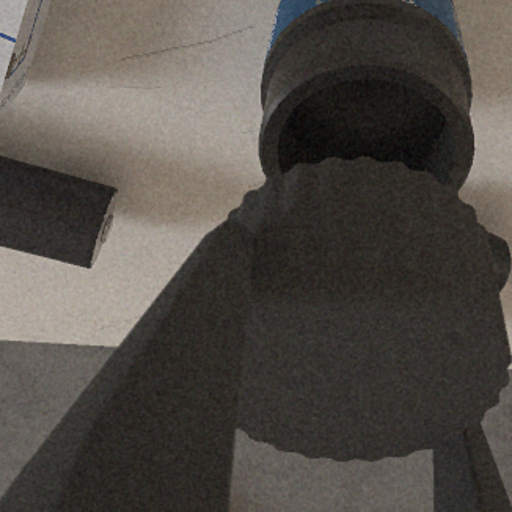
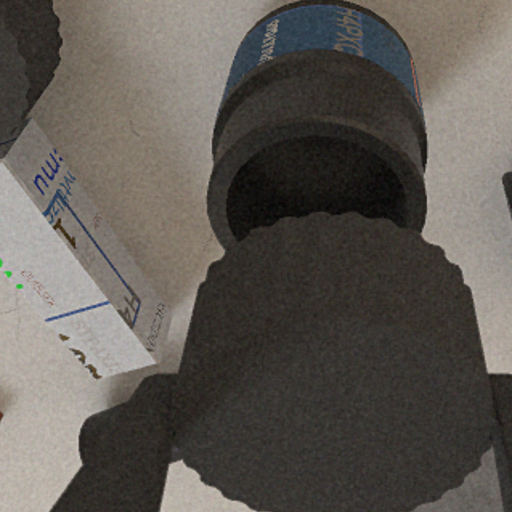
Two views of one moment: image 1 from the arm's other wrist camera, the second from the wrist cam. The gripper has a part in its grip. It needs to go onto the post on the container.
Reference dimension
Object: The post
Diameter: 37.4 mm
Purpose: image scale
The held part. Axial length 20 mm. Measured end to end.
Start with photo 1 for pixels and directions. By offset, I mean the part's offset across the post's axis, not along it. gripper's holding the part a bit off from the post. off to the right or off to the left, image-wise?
to the left

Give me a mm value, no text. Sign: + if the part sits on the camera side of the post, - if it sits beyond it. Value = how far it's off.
-6.0

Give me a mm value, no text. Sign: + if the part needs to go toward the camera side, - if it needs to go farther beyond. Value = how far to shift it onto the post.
6.0
